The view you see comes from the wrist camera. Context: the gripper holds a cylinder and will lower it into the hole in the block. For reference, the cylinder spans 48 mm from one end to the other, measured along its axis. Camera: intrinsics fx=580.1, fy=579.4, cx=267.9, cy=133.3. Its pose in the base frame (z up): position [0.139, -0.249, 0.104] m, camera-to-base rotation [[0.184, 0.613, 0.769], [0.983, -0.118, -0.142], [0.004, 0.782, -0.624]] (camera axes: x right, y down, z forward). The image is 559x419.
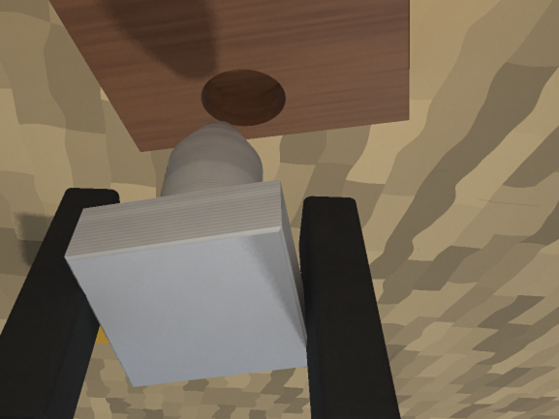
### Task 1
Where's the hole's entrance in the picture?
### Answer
(243, 99)

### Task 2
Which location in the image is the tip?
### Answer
(218, 139)

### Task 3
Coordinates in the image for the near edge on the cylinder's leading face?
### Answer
(219, 120)

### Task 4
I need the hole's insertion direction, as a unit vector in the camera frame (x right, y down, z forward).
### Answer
[0.00, -0.78, 0.62]

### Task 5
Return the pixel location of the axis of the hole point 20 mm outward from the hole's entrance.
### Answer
(241, 170)

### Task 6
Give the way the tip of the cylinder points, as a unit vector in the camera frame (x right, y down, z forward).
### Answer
[-0.01, -0.55, 0.84]

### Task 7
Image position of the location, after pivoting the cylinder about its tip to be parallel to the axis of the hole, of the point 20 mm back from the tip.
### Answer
(213, 219)

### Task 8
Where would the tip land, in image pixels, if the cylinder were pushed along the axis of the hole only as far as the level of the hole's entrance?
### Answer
(221, 99)

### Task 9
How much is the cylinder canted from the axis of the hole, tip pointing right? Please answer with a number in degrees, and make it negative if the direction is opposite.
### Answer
1

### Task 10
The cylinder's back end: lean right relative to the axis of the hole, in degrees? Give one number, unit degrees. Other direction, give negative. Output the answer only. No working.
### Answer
-1

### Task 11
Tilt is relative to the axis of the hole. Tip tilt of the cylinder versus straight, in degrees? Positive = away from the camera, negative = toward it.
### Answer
+18°

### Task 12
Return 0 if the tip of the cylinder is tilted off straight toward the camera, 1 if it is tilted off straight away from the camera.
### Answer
1

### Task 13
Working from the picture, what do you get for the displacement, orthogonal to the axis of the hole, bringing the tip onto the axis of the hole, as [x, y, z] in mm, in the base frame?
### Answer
[1.0, 4.9, 0.0]

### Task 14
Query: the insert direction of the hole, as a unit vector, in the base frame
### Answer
[0.00, 0.00, -1.00]
